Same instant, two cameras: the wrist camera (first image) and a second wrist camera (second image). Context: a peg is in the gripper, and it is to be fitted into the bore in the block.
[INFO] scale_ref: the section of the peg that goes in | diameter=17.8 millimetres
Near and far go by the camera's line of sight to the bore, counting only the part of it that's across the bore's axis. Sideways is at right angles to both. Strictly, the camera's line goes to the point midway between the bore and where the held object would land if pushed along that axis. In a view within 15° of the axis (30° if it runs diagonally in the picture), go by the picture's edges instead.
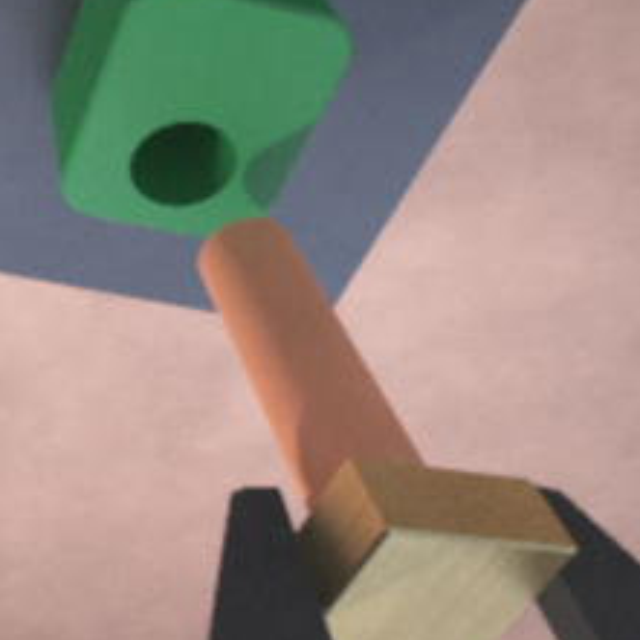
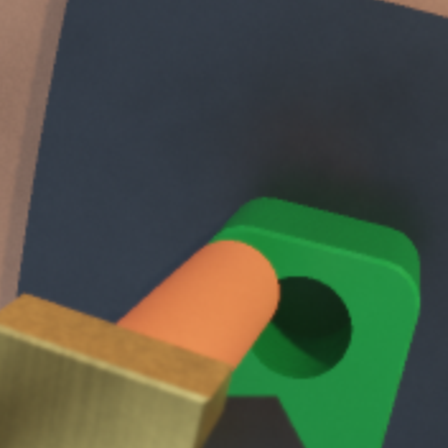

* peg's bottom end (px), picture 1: (244, 254)
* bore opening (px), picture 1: (182, 165)
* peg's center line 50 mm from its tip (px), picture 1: (364, 484)
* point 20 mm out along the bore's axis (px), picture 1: (204, 234)
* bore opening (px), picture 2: (298, 328)
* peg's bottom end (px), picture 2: (230, 289)
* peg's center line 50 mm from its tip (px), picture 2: (129, 402)
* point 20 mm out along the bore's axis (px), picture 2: (285, 363)
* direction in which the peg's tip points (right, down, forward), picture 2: [0.10, -0.37, 0.92]
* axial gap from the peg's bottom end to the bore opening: 13 mm
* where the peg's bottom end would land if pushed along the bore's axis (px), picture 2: (242, 271)
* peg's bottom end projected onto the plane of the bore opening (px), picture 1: (229, 210)
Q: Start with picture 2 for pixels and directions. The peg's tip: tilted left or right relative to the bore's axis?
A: right
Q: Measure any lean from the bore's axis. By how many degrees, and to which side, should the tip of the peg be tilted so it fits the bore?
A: 4.1° to the left
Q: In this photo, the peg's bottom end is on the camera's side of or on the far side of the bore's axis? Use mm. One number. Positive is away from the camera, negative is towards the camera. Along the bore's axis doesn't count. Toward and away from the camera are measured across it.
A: -5
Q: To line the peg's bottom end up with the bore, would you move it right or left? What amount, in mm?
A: right, 14 mm
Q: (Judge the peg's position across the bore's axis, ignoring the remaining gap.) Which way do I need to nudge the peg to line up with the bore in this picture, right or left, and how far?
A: Right, 14 mm
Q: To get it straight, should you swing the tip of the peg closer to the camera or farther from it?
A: farther
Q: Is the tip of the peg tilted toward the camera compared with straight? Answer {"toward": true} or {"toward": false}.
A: {"toward": true}
